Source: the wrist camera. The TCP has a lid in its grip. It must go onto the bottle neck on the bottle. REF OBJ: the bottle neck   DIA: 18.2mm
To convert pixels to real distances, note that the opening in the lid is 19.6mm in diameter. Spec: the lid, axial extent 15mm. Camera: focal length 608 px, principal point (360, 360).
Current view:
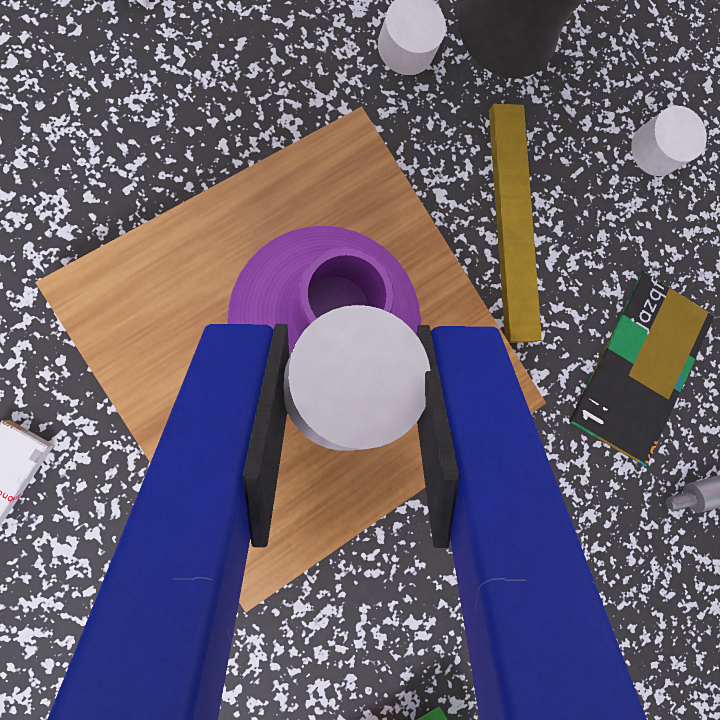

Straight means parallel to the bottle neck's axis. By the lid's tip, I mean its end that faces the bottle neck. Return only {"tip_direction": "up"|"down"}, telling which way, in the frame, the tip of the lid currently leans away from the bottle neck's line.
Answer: {"tip_direction": "down"}
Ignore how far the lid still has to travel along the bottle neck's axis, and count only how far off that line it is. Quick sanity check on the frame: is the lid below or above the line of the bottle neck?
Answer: Below
